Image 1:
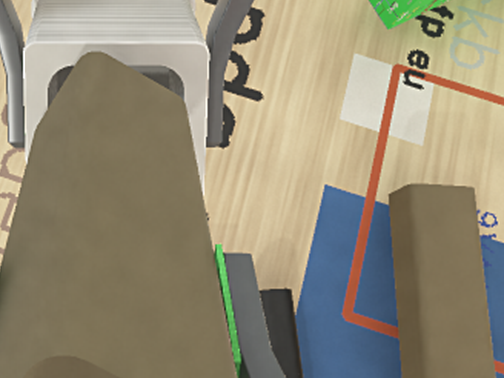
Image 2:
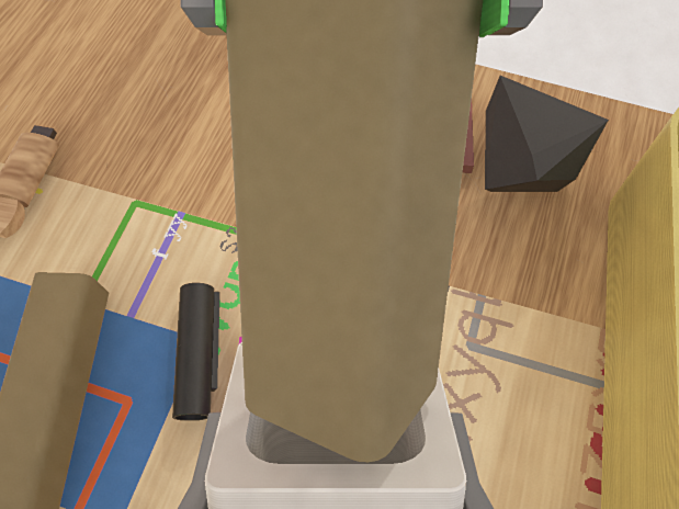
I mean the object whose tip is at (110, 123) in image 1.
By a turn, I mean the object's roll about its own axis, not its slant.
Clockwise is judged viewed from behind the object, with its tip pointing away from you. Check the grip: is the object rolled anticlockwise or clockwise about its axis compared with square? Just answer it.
Clockwise
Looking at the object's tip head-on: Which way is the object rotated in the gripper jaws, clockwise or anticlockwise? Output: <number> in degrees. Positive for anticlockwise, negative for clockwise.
31
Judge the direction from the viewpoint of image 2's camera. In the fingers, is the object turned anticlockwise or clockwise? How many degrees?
31° clockwise
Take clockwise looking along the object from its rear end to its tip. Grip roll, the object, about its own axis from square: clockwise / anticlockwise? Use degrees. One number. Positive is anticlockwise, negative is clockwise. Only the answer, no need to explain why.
-31
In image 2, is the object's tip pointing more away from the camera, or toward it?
Away
